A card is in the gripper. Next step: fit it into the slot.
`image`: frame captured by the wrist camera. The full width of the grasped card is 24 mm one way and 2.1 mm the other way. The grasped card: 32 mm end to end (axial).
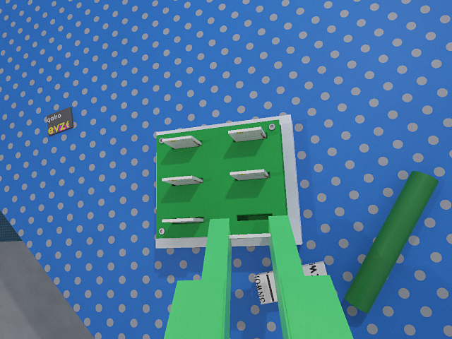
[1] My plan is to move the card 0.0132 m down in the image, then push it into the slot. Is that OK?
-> No. That move goes the wrong way. Tilt the card's tail end 11° left and 3° down in the image, pivoting on its leading end. Shift the card 0.0132 m up in the image. Then push it straight in.
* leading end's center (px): x=249, y=236
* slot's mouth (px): x=254, y=217
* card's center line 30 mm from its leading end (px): x=249, y=236
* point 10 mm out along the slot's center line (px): x=251, y=216
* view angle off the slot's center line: 11°
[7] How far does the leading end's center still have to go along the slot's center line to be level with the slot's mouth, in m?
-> Unclear from nearly end-on: probably 0.0000 to 0.0220 m. A side view would help.
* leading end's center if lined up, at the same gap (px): x=249, y=216
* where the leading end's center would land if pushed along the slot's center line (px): x=254, y=235
